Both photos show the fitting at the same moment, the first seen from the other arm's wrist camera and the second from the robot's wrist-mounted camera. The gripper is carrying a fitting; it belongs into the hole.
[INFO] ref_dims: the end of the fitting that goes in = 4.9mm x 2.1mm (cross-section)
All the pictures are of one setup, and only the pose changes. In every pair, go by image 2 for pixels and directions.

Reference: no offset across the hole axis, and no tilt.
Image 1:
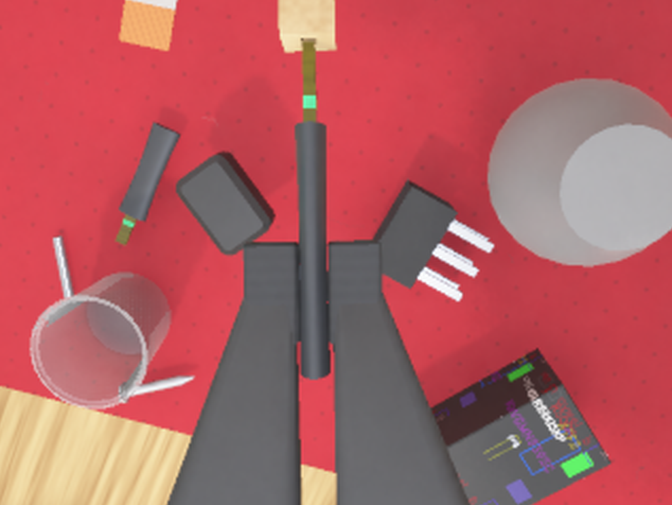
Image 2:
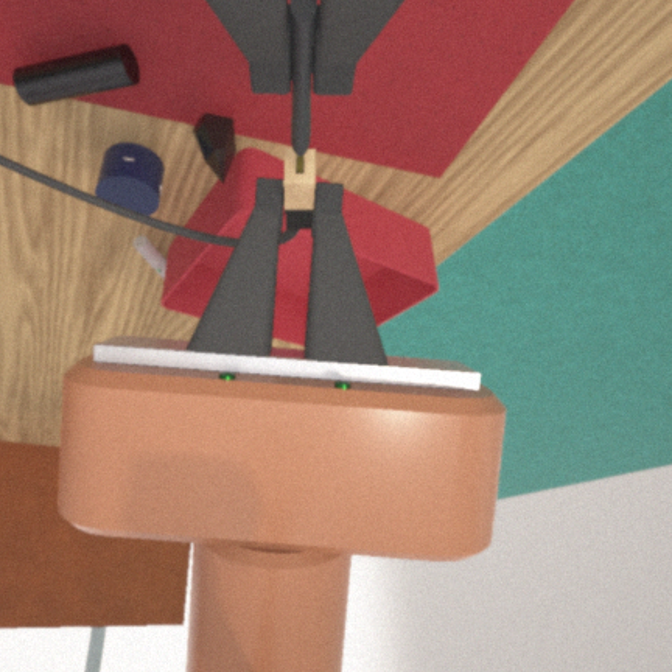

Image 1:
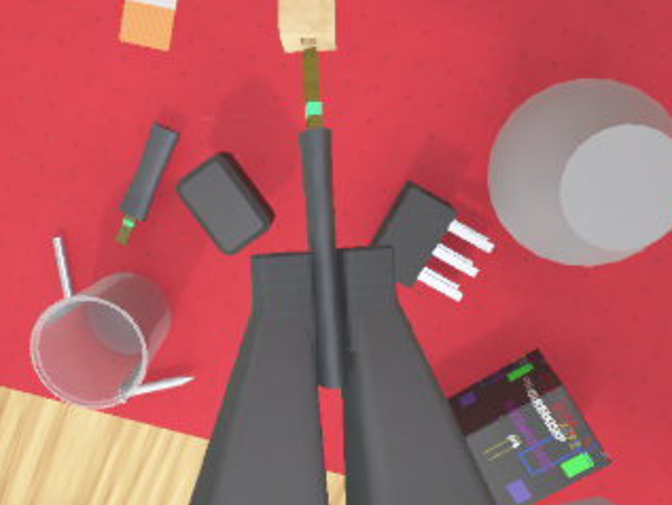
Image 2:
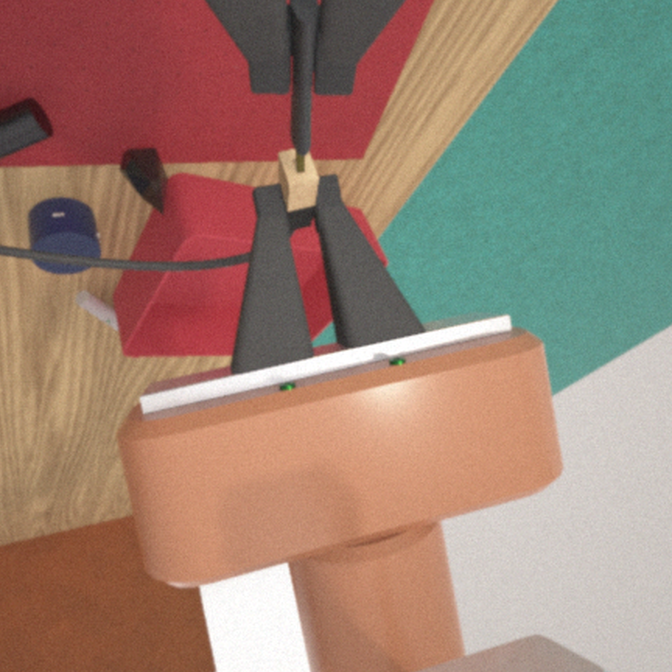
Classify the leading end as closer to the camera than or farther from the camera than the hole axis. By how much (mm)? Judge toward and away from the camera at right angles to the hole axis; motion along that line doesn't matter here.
Closer, 1.2 mm

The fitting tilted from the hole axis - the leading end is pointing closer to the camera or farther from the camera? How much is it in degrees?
Farther, 1.7°

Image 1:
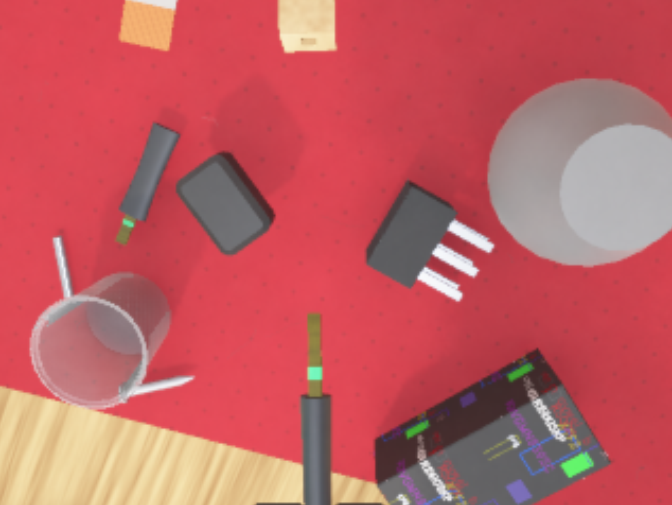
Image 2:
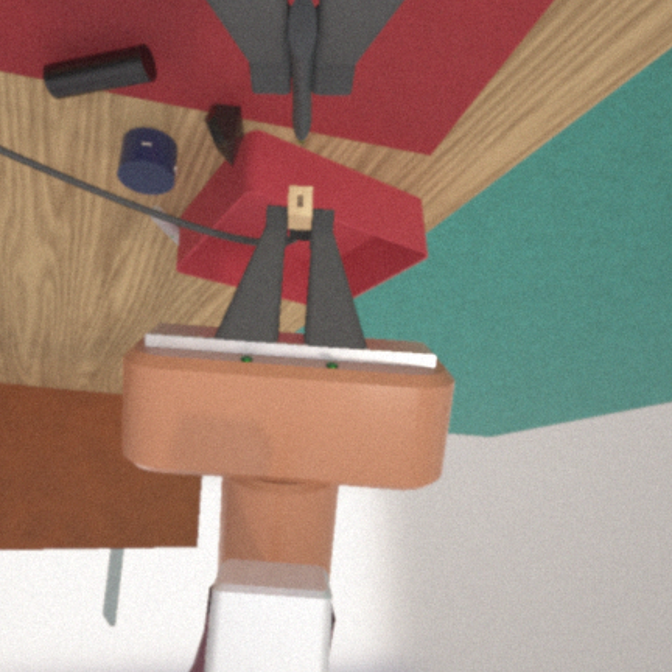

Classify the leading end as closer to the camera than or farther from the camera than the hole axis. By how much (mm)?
Closer, 0.1 mm

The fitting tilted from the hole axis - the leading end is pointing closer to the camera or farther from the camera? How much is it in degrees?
Farther, 9.7°

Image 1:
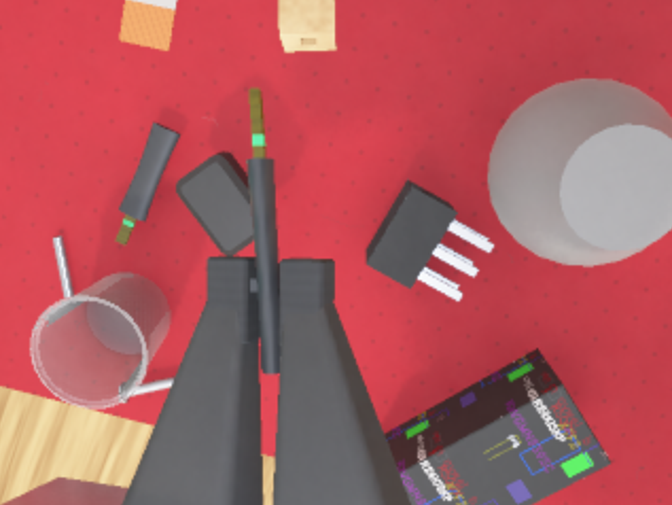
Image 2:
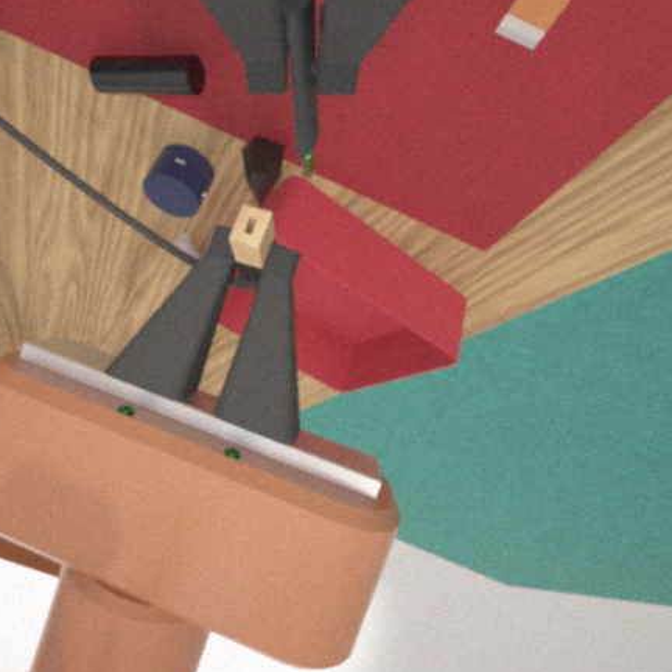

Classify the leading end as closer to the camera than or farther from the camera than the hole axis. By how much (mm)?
Farther, 13.7 mm

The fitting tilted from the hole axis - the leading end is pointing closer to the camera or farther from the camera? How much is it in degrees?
Closer, 2.0°

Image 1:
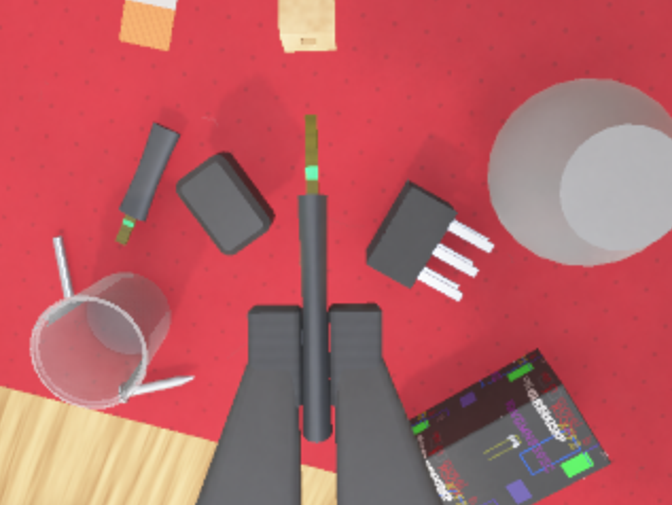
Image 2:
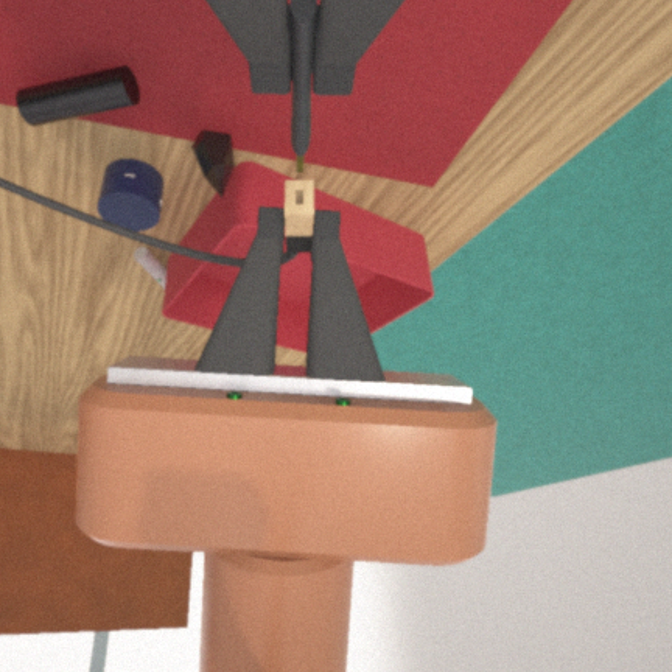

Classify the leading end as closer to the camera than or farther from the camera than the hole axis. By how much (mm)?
Farther, 3.4 mm

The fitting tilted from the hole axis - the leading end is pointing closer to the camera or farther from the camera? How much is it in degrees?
0.0°

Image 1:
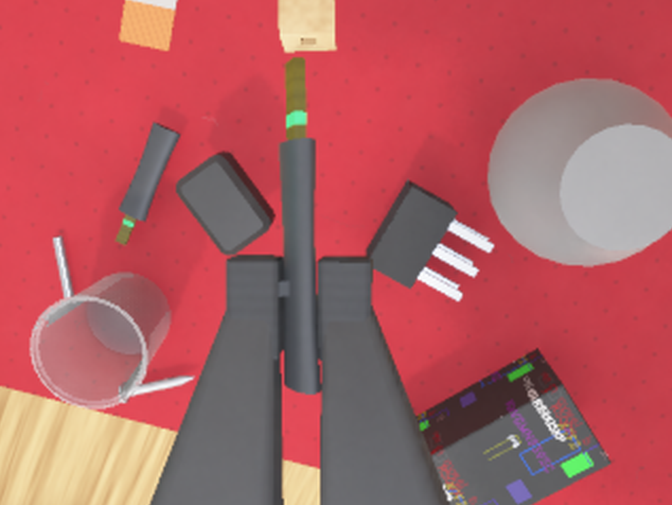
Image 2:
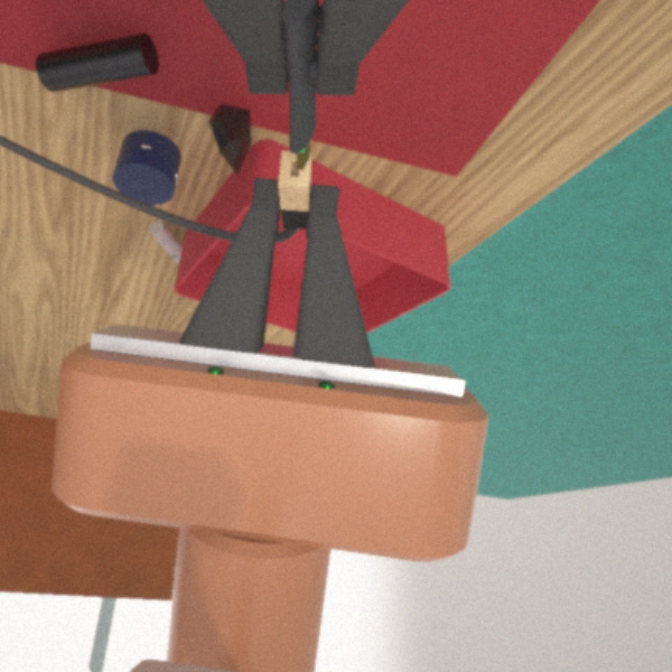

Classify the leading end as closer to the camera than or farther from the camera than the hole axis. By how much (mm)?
Closer, 0.1 mm

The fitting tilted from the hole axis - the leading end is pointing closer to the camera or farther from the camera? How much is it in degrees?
0.0°
